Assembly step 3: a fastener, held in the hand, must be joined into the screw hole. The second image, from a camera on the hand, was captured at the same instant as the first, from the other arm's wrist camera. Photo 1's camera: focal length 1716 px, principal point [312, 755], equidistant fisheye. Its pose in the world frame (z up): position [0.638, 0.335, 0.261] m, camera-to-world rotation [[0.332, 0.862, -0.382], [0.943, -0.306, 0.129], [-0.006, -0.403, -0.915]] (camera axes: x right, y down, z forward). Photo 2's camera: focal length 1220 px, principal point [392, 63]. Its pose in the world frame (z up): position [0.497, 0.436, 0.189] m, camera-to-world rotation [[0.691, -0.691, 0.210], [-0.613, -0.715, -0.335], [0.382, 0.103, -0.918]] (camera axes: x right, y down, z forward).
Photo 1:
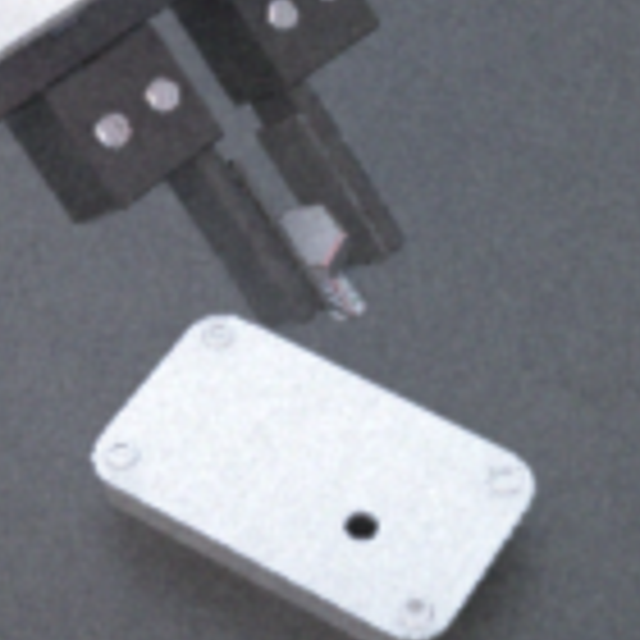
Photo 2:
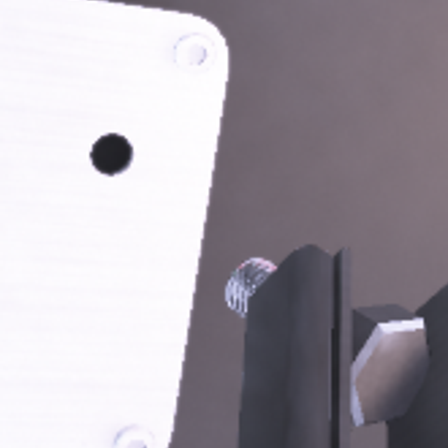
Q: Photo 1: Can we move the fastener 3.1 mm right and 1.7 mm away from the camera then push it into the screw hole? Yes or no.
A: No. Tilt the fastener's tail end 15° right and 16° away from the camera, pivoting on its tip. Then make that move, and push it straight in.
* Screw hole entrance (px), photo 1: [361, 526]
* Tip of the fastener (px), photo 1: [347, 301]
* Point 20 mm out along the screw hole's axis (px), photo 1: [363, 460]
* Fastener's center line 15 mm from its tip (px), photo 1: [317, 257]
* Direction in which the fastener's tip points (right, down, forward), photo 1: [0.27, 0.14, 0.95]
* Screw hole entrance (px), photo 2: [112, 154]
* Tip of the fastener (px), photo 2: [249, 284]
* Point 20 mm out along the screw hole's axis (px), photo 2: [138, 181]
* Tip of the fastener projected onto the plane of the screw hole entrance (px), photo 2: [131, 169]
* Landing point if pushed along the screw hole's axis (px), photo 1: [342, 534]
